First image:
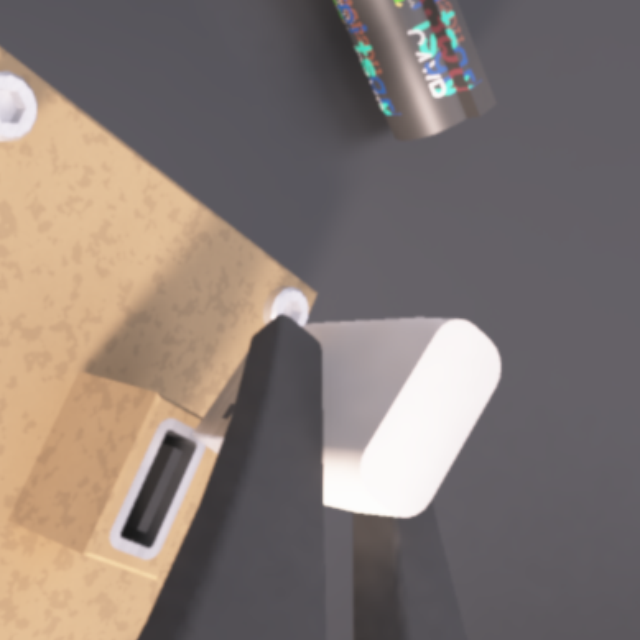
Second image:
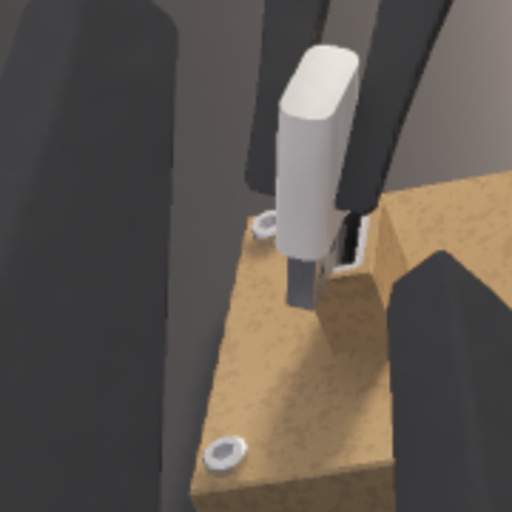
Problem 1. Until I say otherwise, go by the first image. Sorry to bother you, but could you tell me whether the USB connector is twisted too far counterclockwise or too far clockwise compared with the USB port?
Clockwise
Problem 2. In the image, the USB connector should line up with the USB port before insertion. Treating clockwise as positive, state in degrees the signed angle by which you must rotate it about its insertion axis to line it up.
-11°
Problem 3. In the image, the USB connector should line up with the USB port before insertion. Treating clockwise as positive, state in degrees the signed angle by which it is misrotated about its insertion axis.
+11°
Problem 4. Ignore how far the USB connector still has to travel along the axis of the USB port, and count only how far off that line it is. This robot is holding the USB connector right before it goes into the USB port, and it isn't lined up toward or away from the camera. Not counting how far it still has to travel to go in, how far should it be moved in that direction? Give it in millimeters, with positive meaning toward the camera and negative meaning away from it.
+4.5 mm
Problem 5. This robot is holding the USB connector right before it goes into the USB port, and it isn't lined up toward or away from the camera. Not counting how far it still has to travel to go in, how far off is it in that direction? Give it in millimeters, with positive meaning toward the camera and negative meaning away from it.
-4.5 mm
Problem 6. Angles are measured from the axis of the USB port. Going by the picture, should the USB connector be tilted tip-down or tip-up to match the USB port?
tip-up
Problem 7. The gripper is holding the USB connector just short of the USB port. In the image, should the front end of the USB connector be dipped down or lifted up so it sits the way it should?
up
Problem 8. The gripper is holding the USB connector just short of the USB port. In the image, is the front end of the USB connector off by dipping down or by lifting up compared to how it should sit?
down
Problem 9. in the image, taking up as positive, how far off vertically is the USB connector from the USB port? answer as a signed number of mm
+11.6 mm
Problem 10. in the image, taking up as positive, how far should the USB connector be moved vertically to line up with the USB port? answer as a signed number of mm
-11.6 mm
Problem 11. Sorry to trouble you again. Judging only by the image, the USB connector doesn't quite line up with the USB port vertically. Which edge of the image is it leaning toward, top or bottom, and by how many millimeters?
Top, 11.6 mm
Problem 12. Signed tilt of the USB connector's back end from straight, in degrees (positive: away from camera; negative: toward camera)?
-19°
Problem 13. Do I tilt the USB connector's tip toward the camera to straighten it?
Yes.
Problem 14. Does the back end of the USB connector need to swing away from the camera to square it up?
Yes
